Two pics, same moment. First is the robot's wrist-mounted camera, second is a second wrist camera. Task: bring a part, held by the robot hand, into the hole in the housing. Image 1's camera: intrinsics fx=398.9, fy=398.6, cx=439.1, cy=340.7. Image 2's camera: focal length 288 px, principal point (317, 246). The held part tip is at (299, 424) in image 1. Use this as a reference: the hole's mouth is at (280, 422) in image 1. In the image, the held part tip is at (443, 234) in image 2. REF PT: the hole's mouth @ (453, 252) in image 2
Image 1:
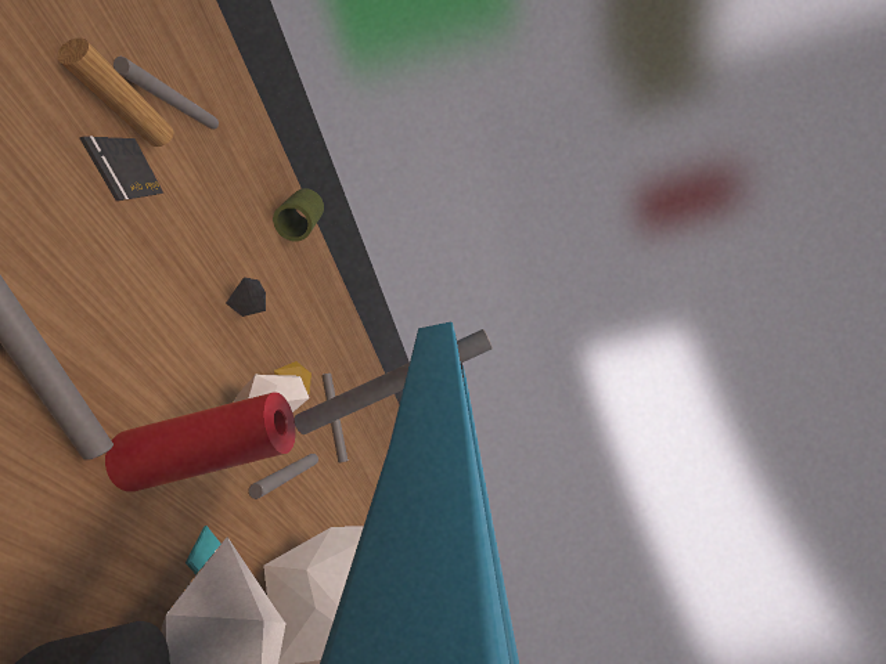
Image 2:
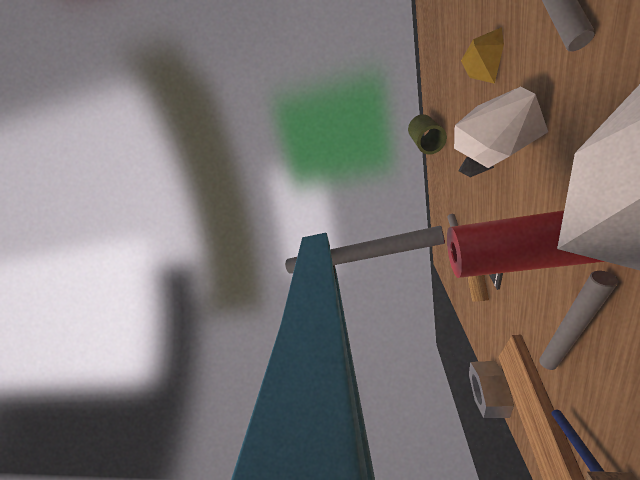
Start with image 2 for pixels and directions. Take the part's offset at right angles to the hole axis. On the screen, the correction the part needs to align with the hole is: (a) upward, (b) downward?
(b) downward
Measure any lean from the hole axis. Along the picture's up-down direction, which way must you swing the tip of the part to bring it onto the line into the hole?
Downward
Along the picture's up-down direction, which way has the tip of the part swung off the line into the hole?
Upward
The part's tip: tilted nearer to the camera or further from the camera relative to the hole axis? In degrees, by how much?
nearer, 9.5 degrees
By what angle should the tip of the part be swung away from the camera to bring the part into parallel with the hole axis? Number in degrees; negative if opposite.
9.5
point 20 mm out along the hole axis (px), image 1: (336, 408)
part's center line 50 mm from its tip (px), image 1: (424, 367)
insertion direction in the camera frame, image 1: [-0.97, 0.25, 0.05]
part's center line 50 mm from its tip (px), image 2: (333, 257)
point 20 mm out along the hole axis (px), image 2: (404, 258)
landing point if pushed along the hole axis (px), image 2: (450, 233)
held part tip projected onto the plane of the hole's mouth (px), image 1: (292, 426)
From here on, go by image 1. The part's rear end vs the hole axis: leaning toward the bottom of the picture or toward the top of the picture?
up
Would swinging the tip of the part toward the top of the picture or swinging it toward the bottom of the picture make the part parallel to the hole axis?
up
